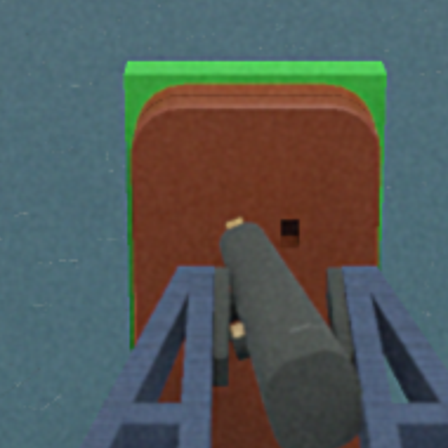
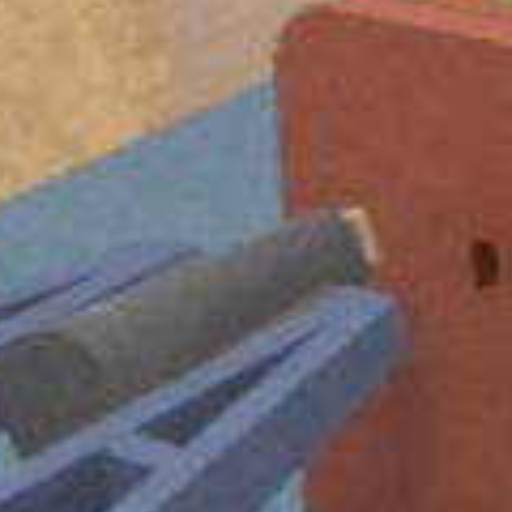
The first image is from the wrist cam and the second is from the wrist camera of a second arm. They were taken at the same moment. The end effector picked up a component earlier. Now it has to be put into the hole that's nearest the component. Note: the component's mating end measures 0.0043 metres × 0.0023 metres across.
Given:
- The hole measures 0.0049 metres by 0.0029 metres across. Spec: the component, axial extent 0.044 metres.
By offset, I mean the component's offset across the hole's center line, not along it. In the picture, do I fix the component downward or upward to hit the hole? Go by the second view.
Fix it downward in the picture.

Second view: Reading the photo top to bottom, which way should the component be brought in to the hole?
Toward the bottom

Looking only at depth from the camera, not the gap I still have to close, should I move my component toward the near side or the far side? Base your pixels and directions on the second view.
Toward the near side.

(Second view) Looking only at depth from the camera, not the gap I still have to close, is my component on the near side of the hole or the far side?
It's on the far side.

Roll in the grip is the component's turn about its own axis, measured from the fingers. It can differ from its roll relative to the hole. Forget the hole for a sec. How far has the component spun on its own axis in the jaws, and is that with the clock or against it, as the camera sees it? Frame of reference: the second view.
17 degrees against the clock

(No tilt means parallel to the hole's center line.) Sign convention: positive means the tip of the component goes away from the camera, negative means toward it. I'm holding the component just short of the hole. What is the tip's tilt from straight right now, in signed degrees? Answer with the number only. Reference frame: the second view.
10

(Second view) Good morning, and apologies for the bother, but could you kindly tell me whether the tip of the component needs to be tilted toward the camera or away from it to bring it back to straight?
Toward

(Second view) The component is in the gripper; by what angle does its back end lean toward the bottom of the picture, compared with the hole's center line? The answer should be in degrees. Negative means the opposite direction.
4

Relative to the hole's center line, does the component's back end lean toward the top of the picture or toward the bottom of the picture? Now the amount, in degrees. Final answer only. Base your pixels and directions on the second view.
Down, 4°

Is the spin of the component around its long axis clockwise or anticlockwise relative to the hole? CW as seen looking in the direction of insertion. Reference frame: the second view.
Anticlockwise

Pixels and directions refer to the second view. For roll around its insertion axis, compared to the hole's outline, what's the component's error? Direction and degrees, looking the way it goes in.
Counterclockwise 17°

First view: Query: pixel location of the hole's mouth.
[290, 234]

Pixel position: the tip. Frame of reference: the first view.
[237, 233]

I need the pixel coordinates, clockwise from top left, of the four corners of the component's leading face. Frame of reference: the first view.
[225, 222], [240, 217], [249, 243], [234, 248]

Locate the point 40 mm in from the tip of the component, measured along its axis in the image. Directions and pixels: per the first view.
[306, 383]

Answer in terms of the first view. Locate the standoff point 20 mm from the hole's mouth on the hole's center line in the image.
[296, 302]

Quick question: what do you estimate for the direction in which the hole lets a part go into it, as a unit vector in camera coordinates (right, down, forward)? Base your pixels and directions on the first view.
[0.00, -0.23, 0.97]

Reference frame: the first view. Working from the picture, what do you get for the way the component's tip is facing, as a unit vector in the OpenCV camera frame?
[-0.19, -0.20, 0.96]

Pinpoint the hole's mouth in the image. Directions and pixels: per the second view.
[485, 268]

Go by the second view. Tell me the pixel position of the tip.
[361, 234]

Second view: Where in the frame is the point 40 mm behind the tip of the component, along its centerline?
[91, 392]

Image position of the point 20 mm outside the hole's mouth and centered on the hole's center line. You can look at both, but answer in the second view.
[328, 341]

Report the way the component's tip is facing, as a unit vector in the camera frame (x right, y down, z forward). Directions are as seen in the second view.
[0.46, -0.39, 0.80]

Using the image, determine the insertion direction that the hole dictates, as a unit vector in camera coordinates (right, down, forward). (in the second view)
[0.62, -0.37, 0.69]

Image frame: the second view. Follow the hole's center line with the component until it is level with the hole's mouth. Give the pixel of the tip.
[412, 212]

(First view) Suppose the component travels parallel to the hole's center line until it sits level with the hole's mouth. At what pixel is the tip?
[237, 213]
